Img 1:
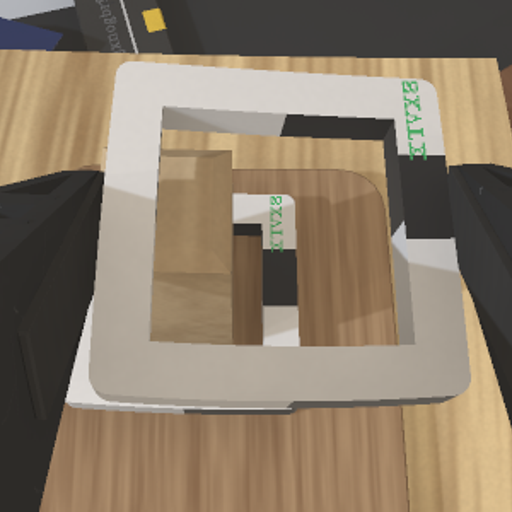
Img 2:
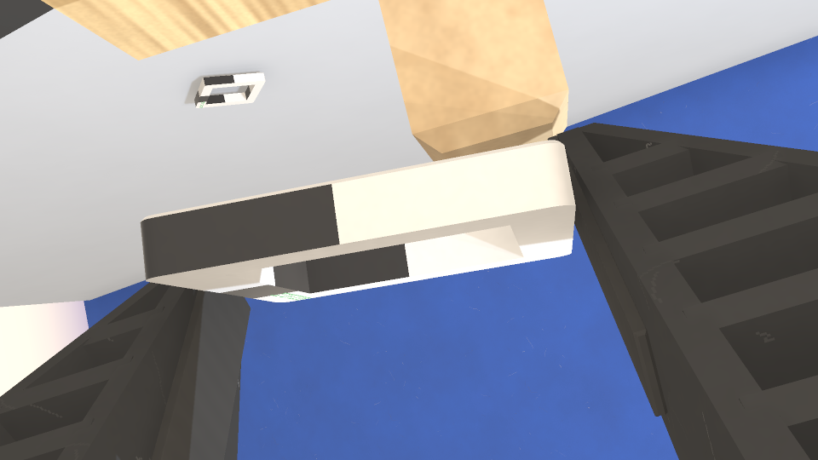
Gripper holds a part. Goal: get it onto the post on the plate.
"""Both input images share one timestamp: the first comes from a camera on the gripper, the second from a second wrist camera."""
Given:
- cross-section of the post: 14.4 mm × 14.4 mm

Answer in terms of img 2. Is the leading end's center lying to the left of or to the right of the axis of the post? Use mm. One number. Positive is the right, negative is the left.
-12.0
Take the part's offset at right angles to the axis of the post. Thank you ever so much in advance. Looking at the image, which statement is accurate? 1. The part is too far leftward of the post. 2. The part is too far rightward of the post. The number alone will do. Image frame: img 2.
1
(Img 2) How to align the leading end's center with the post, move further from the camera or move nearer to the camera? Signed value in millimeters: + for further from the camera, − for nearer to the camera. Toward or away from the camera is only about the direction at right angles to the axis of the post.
5.0
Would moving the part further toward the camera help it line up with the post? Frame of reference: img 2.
No
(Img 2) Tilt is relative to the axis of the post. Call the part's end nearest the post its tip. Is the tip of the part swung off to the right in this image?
Yes.
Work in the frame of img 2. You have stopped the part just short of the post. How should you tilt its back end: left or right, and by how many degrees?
Right, 5.1°
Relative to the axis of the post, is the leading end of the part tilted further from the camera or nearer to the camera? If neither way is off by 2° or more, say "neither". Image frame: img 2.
neither
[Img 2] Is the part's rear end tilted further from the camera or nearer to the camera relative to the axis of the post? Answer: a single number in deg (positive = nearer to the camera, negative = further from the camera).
1.5
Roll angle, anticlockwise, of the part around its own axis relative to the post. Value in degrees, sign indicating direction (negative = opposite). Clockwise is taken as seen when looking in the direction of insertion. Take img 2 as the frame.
0.0
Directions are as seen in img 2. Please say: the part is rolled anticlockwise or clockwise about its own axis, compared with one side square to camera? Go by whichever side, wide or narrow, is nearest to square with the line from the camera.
Anticlockwise
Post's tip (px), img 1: (161, 200)
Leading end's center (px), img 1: (275, 241)
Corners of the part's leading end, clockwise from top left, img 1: (119, 84), (422, 102), (454, 402), (92, 400)
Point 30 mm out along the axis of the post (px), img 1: (130, 25)
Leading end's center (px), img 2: (385, 213)
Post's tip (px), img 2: (500, 149)
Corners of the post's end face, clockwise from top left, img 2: (441, 153), (552, 122), (553, 145), (455, 172)
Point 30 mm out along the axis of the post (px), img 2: (582, 457)
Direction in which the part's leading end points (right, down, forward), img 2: [-0.15, -0.98, 0.17]
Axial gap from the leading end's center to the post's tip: 4.2 mm
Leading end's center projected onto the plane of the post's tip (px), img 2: (374, 170)
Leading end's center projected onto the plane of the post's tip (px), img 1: (273, 256)
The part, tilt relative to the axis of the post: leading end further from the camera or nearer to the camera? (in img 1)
Further
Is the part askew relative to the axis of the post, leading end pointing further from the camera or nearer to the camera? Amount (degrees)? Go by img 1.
Further, 2.3°
